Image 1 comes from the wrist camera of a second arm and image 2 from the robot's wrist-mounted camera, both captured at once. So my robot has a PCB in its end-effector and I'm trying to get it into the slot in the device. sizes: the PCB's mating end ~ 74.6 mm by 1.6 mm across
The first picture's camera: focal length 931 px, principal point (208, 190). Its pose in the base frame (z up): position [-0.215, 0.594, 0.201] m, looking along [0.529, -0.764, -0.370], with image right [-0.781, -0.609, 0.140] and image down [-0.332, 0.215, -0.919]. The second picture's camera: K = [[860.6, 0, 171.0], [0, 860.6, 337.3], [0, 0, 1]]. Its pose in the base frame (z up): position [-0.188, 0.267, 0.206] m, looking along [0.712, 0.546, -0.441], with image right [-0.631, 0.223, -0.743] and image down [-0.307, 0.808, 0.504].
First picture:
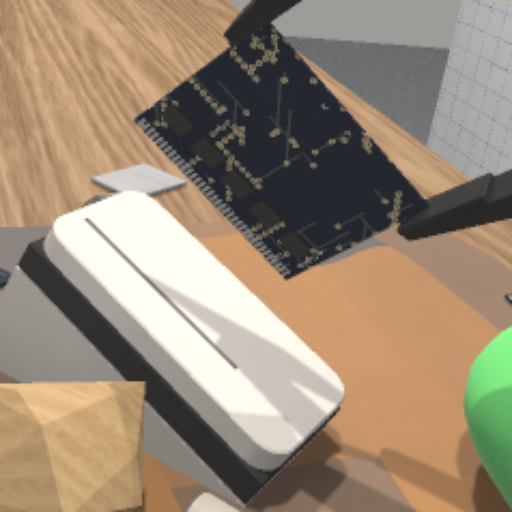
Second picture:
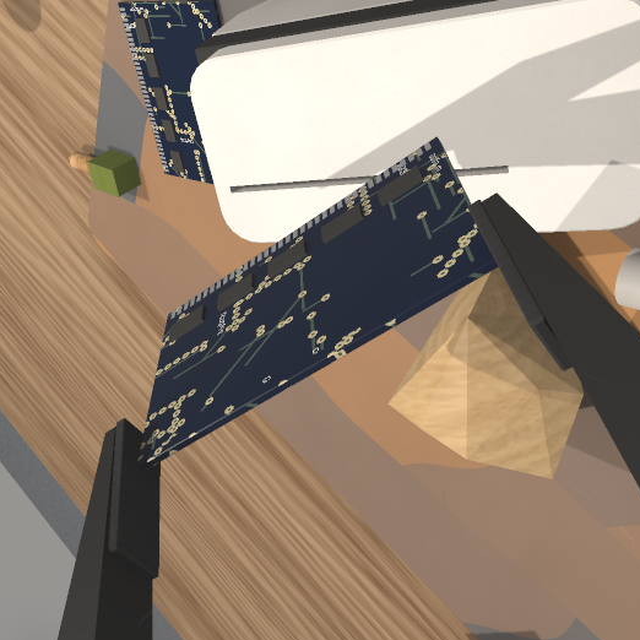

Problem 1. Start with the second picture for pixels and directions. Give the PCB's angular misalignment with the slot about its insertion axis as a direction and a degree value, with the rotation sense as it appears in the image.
anticlockwise 24 deg
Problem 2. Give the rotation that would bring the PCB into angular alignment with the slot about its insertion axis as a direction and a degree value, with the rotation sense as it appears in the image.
clockwise 24 deg
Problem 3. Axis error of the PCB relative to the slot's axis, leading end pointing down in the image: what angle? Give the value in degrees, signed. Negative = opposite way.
6
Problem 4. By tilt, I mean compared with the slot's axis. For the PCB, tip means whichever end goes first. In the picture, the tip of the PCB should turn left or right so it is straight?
right
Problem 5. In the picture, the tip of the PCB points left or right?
left
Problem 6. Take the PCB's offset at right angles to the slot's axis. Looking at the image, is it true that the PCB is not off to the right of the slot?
Yes
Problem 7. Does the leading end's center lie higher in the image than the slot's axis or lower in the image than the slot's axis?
higher
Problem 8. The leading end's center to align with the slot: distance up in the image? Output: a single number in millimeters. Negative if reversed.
-3.7
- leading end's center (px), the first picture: (212, 202)
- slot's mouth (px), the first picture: (158, 291)
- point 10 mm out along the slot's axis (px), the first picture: (171, 271)
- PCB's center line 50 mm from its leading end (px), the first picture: (329, 129)
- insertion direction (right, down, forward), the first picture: [-0.46, 0.72, 0.53]
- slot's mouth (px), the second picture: (357, 180)
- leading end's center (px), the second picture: (294, 234)
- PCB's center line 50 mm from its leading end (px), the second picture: (300, 351)
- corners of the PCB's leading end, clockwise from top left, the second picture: (173, 310), (430, 140), (434, 146), (177, 315)
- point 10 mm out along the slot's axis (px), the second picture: (346, 197)
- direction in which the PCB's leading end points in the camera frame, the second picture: [0.10, -0.53, 0.84]
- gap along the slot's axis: 38.6 mm
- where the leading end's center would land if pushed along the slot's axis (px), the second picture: (343, 164)
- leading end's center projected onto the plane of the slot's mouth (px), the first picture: (161, 280)
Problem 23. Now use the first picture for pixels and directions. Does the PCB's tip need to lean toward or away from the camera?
It needs to lean toward the camera.
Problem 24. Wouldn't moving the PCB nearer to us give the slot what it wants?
Yes
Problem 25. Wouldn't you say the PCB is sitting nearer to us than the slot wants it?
No
